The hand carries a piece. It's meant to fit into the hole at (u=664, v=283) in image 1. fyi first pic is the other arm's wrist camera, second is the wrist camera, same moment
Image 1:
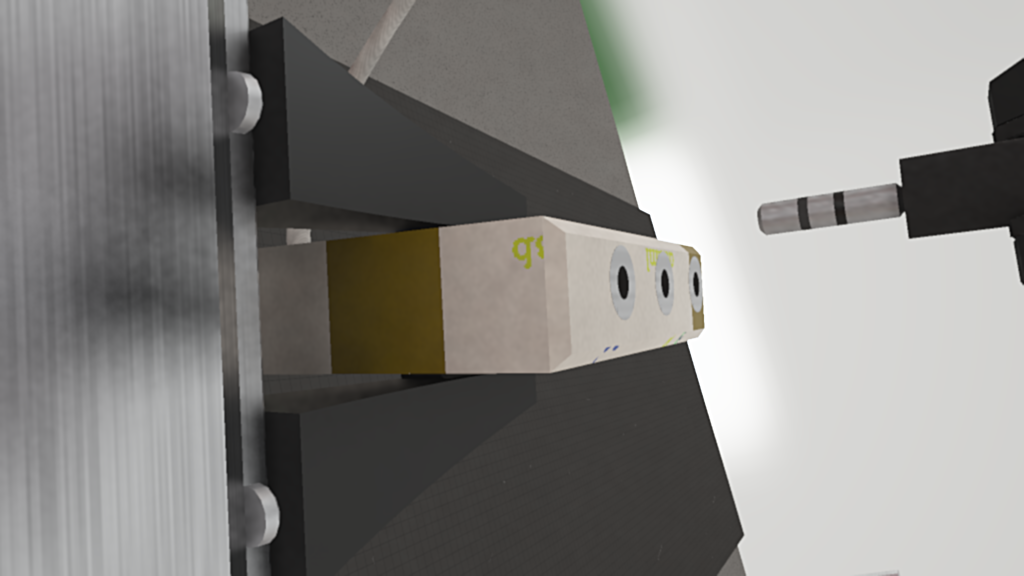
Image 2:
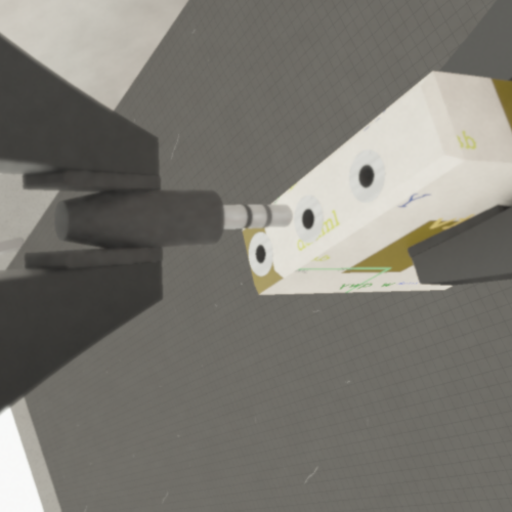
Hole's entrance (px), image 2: [308, 219]
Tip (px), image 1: [759, 220]
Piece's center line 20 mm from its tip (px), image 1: [973, 188]
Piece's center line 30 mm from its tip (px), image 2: [109, 219]
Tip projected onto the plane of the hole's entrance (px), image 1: [628, 232]
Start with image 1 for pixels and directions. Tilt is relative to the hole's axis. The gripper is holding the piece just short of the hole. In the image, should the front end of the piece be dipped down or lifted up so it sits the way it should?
up
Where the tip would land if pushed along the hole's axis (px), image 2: [364, 217]
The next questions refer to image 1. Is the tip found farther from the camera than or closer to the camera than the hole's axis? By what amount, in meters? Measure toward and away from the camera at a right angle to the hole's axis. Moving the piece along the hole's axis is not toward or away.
Closer, 0.013 m
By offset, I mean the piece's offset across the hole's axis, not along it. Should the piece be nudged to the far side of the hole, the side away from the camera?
Yes
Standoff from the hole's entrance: 0.015 m
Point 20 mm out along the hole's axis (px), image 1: [825, 273]
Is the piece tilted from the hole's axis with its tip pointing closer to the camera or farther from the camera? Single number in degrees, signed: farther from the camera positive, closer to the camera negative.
1
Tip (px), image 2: [287, 215]
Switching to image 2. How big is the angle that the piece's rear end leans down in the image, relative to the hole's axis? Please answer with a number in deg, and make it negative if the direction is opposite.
2
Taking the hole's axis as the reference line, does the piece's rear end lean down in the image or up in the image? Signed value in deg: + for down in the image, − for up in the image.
2
